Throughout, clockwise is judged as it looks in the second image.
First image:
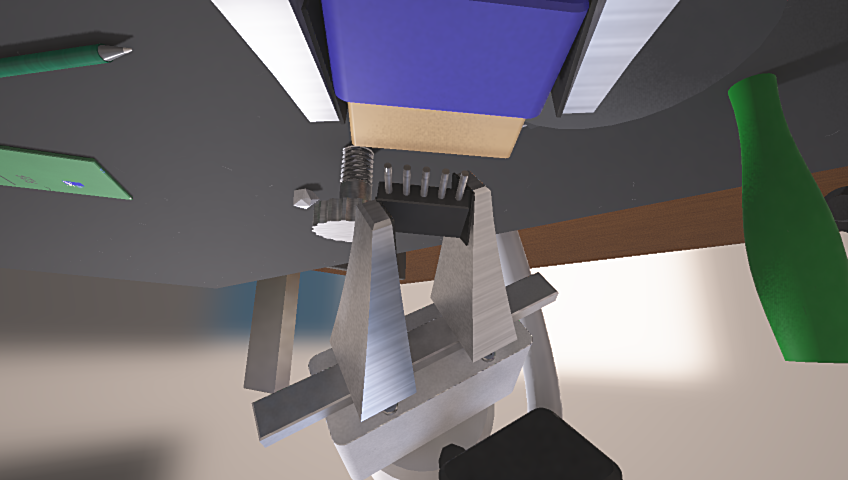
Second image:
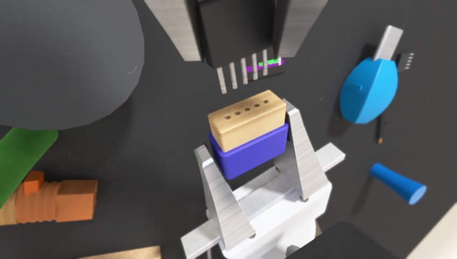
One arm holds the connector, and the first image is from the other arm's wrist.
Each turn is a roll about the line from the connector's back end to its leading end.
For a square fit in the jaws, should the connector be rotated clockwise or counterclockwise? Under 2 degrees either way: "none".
clockwise
